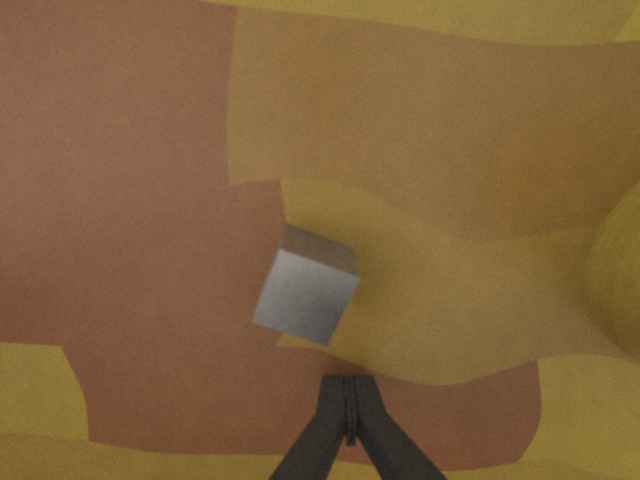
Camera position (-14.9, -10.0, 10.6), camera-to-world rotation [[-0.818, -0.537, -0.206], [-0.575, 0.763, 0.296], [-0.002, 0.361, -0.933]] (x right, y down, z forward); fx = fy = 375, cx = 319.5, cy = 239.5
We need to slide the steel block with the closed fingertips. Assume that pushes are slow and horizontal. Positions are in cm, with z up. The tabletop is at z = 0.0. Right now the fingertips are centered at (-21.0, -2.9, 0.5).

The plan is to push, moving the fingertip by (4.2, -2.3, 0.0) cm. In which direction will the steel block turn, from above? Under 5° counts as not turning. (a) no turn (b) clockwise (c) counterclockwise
b

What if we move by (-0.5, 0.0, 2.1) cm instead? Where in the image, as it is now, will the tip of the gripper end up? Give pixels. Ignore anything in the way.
(366, 447)

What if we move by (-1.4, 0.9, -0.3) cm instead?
(363, 416)

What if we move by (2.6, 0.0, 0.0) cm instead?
(284, 351)

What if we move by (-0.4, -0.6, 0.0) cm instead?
(368, 382)
